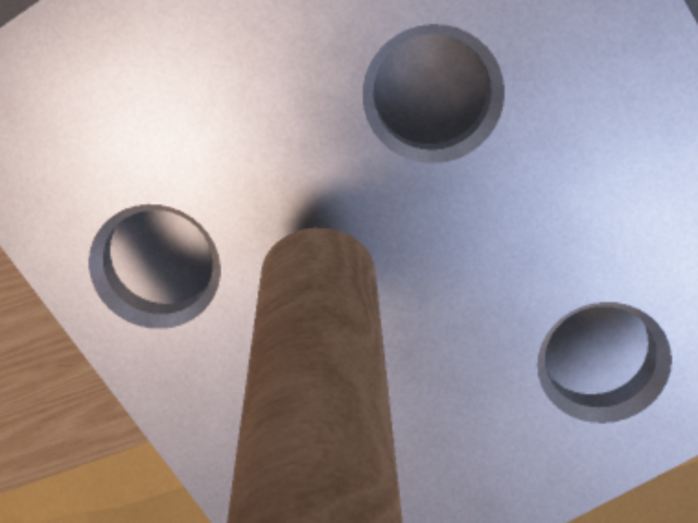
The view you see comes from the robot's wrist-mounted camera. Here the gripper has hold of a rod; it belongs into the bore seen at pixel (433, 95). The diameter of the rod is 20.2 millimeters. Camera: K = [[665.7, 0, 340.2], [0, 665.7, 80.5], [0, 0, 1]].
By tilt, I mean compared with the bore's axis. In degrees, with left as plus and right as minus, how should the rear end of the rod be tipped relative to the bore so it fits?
+2°
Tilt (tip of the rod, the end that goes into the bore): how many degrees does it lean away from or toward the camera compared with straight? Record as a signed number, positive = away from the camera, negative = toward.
-13°
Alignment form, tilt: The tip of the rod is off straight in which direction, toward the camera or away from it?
The tip is off straight by 13° toward the camera.
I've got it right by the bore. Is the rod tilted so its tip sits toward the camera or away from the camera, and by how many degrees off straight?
Tip toward the camera, 13°
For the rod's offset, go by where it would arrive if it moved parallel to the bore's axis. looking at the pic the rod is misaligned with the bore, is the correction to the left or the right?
to the right
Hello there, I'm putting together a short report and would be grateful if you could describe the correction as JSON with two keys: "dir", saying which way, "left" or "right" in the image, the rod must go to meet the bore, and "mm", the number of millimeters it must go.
{"dir": "right", "mm": 22.7}
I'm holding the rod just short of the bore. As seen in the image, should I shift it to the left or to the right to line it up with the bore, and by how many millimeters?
To the right, 22.7 mm
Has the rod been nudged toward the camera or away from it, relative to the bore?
Away from it
